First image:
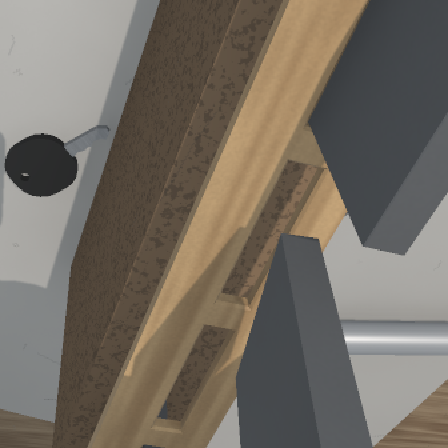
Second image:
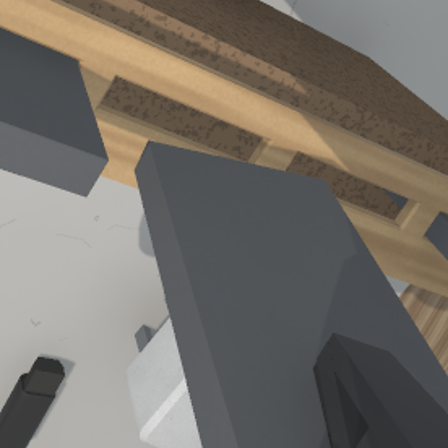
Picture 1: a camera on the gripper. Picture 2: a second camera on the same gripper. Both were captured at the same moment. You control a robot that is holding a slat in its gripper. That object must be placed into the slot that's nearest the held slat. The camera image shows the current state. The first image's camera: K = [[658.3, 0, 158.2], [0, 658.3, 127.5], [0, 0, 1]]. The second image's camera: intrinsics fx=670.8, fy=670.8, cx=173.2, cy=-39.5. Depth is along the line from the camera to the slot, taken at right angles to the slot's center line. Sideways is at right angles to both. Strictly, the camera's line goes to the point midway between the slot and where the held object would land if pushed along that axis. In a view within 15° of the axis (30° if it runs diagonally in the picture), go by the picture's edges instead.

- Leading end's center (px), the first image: (273, 312)
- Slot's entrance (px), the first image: (267, 240)
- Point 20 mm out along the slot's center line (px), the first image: (287, 316)
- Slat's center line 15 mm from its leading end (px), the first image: (283, 377)
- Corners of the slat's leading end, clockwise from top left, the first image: (280, 232), (318, 237), (267, 381), (235, 377)
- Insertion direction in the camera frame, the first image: [-0.04, -0.53, 0.84]
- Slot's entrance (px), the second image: (188, 126)
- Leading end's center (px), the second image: (233, 174)
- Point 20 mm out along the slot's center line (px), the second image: (221, 185)
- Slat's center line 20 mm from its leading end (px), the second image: (269, 255)
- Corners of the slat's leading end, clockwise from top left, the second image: (148, 139), (324, 179), (309, 206), (133, 169)
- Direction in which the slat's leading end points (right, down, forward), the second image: [-0.21, -0.37, 0.90]
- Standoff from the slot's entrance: 14.9 mm
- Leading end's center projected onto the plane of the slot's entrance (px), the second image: (208, 132)
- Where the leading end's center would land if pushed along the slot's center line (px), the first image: (260, 257)
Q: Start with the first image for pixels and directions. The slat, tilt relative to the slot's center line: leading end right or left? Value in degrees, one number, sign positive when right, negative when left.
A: 3.9
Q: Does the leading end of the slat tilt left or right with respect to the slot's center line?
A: Right
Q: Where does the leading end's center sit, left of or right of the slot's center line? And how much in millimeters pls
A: 2.3 mm left
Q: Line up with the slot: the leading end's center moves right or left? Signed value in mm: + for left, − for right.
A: -2.3
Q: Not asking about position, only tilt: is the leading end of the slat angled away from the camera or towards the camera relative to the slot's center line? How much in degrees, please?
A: 3.5 degrees away
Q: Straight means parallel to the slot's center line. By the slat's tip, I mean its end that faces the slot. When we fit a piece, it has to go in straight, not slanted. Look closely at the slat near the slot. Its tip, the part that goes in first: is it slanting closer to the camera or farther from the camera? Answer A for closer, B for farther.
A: B
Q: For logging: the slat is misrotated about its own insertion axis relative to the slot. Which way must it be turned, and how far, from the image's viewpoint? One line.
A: clockwise 9.1 degrees
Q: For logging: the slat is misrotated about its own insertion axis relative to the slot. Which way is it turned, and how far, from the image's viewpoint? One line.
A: counterclockwise 9.1 degrees
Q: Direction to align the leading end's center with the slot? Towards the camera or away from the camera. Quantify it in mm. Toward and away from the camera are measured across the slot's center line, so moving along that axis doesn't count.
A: 4.3 mm towards
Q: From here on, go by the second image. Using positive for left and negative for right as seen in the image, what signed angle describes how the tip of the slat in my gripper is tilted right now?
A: -4.8°
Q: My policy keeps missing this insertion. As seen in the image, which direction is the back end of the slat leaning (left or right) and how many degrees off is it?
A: Left, 4.8 degrees
